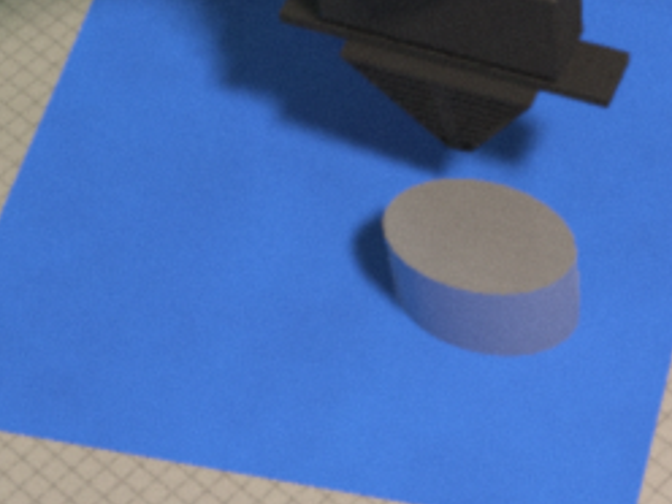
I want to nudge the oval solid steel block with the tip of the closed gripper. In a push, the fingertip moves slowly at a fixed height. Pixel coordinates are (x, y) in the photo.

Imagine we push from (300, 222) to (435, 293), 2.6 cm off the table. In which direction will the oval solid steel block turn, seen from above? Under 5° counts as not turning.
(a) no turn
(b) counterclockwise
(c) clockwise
b

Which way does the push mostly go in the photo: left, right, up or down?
right
